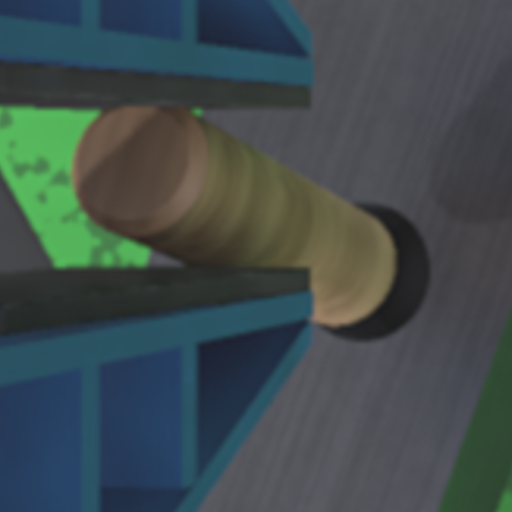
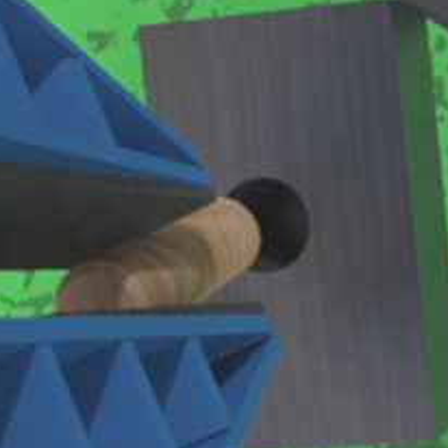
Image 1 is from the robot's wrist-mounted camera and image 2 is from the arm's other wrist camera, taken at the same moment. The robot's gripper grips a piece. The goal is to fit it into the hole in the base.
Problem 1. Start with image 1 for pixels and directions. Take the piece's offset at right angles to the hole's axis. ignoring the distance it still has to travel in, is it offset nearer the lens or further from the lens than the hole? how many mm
nearer the lens, 1.5 mm
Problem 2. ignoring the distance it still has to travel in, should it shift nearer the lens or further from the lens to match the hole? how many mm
further from the lens, 1.5 mm
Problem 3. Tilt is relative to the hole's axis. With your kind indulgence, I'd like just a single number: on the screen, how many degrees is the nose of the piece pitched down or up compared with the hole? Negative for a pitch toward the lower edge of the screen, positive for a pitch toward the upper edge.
-8°
